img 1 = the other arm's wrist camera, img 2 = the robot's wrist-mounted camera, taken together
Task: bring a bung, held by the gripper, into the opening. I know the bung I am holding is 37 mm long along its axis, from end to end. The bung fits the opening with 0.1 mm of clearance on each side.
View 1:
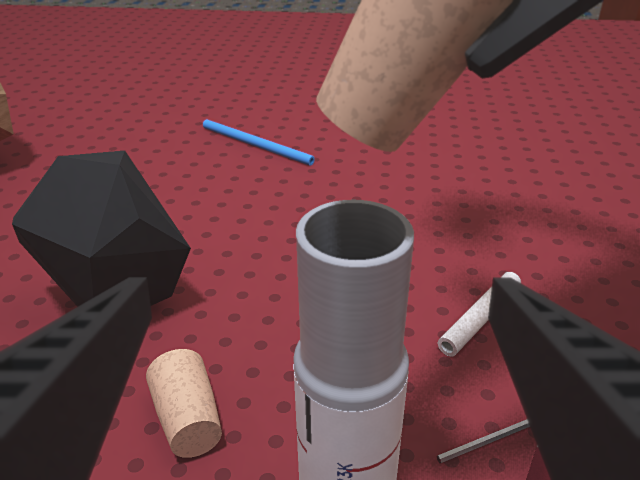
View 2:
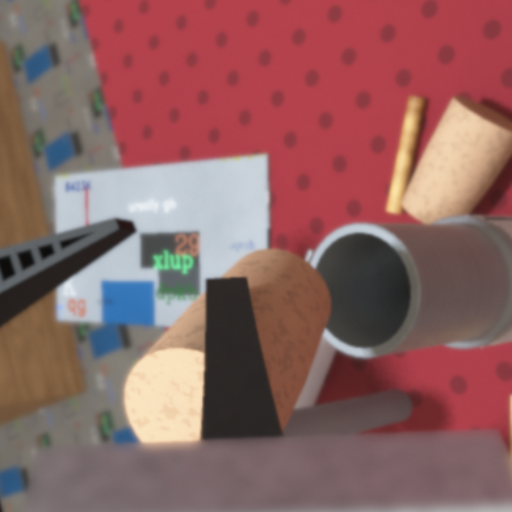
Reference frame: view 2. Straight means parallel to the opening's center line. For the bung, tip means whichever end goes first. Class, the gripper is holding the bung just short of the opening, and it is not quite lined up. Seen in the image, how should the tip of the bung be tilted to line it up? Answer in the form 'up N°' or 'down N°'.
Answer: down 27°
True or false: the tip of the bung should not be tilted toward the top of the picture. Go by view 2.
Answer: True
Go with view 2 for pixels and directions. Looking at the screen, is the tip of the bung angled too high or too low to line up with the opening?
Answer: Too high
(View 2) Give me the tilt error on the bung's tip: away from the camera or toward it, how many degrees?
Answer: Away from the camera, 14°
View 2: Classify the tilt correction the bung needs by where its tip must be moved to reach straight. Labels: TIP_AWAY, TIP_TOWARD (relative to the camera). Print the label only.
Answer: TIP_TOWARD
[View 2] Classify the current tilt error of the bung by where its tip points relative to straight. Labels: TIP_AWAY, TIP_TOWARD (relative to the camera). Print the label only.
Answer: TIP_AWAY
